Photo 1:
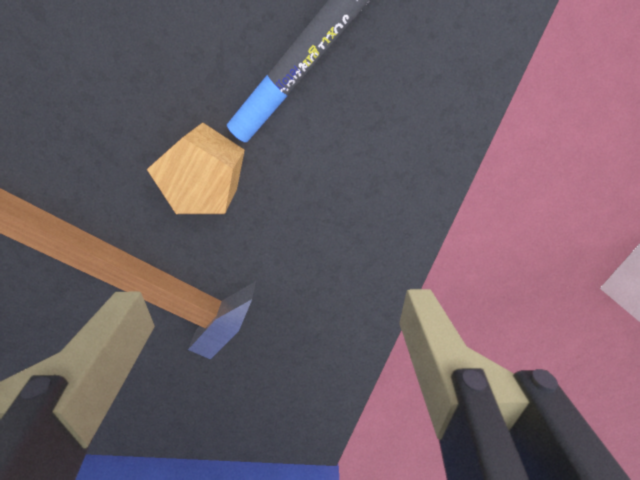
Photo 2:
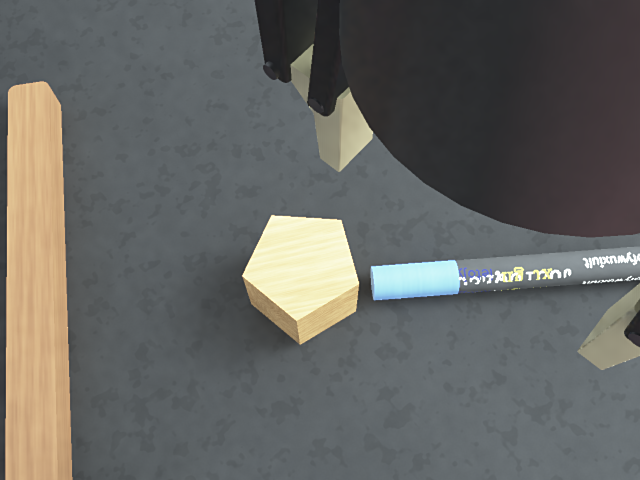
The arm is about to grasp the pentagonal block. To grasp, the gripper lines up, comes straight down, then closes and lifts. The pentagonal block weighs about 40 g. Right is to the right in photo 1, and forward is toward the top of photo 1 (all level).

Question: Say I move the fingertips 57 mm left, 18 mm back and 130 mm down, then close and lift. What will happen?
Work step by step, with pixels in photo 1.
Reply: Open fingertips: (155, 192) and (269, 193)
Their height above the table: 20 mm
Way in: clear.
The fingers overlap it by 18 mm from their tips.
Width at the pads: 39 mm
Once gripped, the pads press on it about 20° from head-on.
Weight: about 40 g
Center of mass: (202, 171), 17 mm horizontally from the middle of where it's gripped
The pads can hold that.
Answer: It's held firmly, and lifts cleanly.
